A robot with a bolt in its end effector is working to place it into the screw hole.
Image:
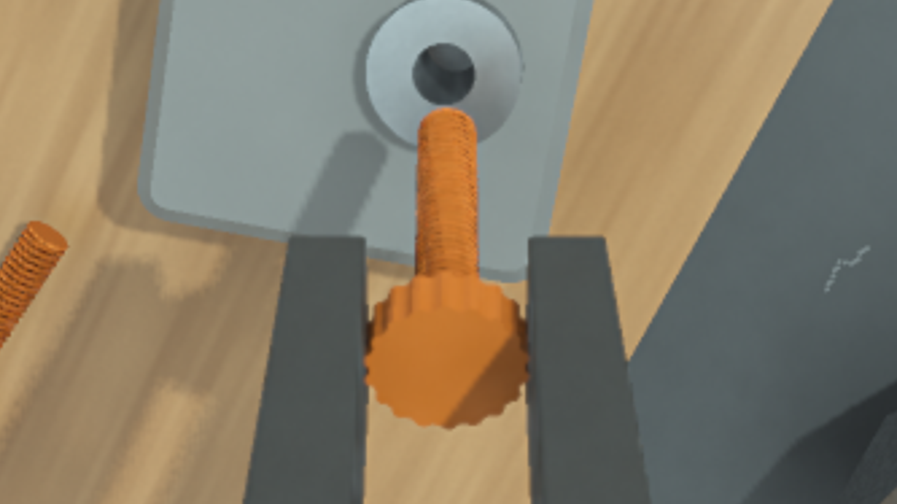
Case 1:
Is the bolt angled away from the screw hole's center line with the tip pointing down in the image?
no
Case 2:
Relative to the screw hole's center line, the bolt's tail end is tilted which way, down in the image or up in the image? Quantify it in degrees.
down, 24°
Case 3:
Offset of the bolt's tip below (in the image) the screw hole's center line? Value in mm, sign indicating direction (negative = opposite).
1.9
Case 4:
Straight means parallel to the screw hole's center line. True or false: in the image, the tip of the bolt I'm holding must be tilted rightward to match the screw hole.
True
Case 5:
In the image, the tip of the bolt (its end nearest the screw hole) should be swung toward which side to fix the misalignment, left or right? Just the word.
right
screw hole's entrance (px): (443, 74)
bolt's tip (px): (446, 130)
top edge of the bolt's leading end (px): (446, 106)
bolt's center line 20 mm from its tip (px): (446, 257)
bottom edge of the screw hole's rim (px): (443, 105)
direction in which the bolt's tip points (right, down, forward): [0.00, -0.66, 0.75]
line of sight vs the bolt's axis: 35°
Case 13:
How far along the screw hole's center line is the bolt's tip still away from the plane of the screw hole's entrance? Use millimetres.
Can't tell exactly when looking along the axis: about 12 to 35 mm. A look from the side would settle it.
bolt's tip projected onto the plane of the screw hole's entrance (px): (459, 92)
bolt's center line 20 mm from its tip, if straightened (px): (432, 176)
